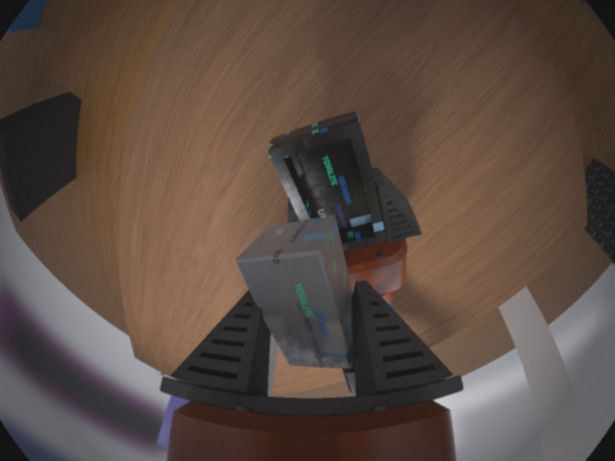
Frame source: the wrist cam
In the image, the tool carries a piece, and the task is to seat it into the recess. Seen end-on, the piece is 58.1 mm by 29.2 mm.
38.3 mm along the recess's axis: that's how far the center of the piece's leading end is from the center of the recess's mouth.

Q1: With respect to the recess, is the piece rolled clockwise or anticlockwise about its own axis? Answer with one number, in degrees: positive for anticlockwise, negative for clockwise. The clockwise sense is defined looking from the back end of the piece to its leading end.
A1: -2
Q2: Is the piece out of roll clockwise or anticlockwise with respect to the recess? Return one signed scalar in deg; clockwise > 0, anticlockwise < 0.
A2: 2
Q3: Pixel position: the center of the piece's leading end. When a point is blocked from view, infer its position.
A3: [317, 278]
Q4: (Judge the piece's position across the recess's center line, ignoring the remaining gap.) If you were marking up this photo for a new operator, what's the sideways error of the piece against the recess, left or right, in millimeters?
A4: Left, 9.2 mm
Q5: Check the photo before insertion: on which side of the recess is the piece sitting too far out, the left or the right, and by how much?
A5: The left, 9.2 mm
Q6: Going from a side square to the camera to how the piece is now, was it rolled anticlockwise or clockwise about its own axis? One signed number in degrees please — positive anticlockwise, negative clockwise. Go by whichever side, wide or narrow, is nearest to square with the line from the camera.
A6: 30
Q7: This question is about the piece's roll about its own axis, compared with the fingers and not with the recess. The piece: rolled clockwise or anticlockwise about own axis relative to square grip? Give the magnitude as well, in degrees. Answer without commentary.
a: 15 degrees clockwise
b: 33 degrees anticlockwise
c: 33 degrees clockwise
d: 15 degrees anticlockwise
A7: d
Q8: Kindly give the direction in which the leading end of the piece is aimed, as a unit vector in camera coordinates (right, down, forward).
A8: [0.25, -0.41, 0.88]
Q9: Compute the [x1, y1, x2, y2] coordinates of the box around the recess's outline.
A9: [283, 137, 375, 248]
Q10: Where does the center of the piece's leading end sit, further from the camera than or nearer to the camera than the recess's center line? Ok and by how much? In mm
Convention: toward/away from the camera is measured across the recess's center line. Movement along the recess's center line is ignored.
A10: further, 17.4 mm
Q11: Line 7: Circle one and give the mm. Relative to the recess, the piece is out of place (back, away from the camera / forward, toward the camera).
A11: Back, away from the camera, 17.4 mm
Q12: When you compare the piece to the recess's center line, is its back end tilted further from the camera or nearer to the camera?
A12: nearer
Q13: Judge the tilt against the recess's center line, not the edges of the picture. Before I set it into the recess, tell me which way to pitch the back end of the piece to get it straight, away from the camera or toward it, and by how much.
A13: Away from the camera by 14°
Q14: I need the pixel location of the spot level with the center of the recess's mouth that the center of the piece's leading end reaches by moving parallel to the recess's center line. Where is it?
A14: [319, 227]
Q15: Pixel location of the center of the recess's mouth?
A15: [335, 200]
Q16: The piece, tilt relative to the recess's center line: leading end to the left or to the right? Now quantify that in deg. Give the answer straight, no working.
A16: right, 10 degrees
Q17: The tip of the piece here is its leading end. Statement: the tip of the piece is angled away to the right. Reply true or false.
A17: true
